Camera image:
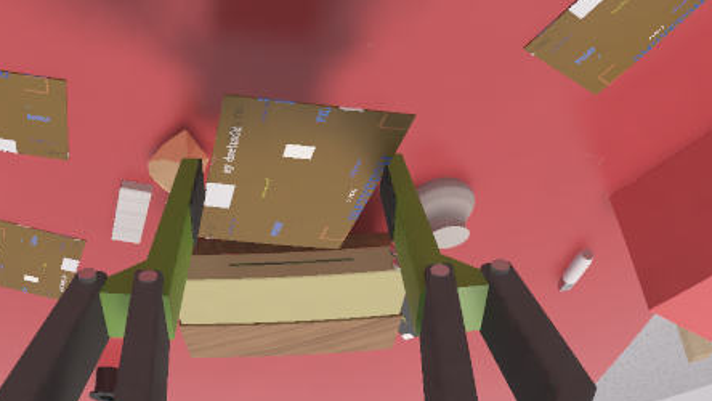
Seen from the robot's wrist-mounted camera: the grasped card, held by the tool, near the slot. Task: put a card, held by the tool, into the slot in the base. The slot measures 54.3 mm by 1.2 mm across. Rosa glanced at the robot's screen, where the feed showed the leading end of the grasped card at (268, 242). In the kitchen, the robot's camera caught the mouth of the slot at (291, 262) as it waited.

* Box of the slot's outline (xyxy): [232, 258, 351, 266]
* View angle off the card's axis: 28 deg
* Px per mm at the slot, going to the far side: 2.0
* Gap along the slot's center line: 44 mm
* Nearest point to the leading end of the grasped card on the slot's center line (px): (290, 208)
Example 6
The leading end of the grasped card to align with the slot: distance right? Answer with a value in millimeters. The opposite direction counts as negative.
9
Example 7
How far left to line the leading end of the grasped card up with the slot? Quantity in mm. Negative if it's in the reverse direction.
-9
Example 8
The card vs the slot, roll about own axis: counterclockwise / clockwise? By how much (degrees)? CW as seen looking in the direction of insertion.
2 deg clockwise
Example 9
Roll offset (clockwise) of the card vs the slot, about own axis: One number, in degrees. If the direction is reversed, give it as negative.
2
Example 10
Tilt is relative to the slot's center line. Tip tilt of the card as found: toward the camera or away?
As found, the tip is tilted 5° away from the camera.
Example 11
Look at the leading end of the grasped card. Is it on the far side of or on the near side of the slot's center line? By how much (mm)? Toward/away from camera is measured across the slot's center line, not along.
15 mm to the near side
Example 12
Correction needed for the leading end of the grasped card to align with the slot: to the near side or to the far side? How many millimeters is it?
15 mm to the far side
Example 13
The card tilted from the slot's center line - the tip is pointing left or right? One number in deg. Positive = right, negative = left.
-12
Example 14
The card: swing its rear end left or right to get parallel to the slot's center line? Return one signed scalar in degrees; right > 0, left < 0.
-12
